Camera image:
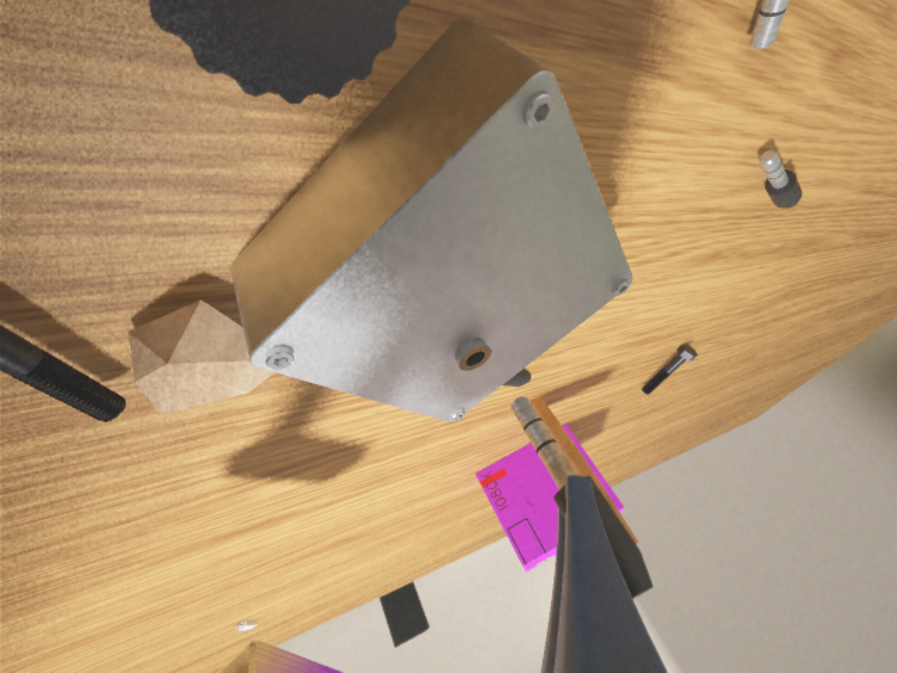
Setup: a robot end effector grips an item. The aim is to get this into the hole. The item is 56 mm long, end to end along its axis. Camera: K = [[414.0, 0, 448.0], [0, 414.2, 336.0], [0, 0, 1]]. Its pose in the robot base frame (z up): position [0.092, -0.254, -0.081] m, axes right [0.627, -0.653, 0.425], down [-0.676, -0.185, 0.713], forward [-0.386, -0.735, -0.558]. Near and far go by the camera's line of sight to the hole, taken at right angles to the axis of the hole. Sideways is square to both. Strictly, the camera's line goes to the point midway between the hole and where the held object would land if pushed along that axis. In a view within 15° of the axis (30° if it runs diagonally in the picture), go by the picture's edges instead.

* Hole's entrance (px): (475, 358)
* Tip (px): (518, 401)
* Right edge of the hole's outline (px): (484, 352)
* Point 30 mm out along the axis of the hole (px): (527, 442)
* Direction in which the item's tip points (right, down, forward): [-0.37, -0.67, 0.64]

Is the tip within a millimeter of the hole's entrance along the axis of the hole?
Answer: No
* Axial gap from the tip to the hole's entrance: 14.1 mm
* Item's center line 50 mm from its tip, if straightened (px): (624, 564)

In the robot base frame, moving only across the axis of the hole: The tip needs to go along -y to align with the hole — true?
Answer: No

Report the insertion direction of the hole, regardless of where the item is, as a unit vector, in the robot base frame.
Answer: [0.00, 0.00, -1.00]

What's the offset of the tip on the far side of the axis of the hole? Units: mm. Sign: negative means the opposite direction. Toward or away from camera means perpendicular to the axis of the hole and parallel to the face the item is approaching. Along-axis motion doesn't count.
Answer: 12.5

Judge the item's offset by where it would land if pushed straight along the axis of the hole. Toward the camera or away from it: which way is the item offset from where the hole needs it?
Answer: Away

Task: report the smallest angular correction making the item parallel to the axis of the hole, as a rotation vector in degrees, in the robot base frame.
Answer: [6, -2, 0]

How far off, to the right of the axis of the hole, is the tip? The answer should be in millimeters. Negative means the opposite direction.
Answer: 4.1

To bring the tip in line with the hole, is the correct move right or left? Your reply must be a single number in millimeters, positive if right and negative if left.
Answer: -4.1

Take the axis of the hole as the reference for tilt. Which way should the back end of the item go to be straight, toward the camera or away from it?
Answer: Away from the camera, by 6°.

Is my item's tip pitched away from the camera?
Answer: Yes.
